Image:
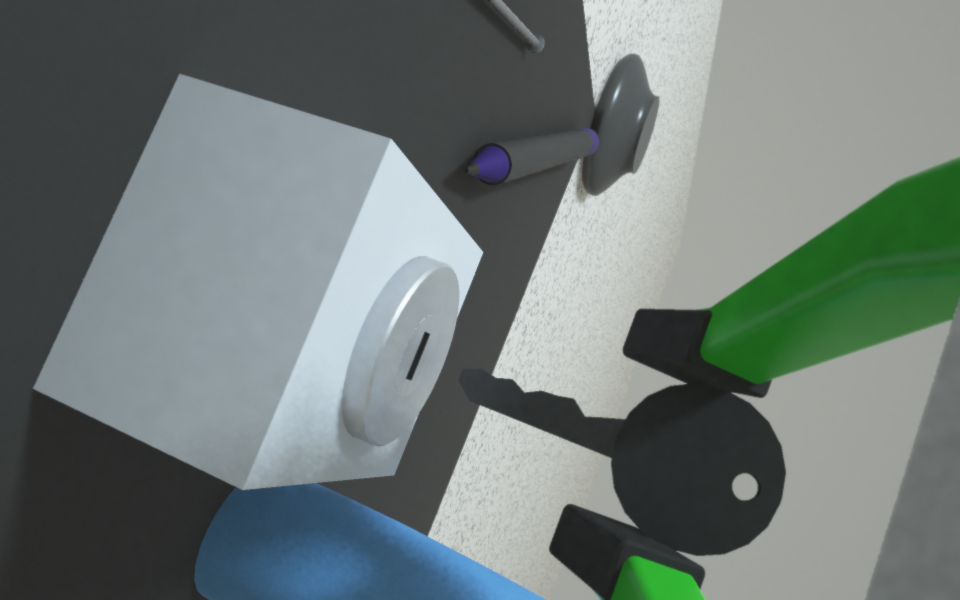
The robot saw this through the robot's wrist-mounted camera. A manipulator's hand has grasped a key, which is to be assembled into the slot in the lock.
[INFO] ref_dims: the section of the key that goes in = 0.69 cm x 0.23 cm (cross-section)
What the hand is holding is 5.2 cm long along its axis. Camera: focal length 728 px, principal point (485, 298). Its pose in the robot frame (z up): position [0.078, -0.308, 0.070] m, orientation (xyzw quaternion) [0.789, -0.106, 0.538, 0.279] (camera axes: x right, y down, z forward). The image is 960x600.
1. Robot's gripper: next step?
Shift the key 14.3 mm closer to the camera. Then push it straight in.
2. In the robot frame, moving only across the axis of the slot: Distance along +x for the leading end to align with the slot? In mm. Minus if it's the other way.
-10.6
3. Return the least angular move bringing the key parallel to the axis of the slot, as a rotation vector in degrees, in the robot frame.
[0, 0, 0]
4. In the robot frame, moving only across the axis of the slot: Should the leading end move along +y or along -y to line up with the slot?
+y
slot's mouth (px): (417, 356)
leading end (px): (462, 375)
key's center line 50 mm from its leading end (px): (767, 495)
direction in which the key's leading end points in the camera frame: [-0.91, -0.33, 0.27]
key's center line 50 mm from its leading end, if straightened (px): (767, 495)
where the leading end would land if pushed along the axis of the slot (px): (443, 367)
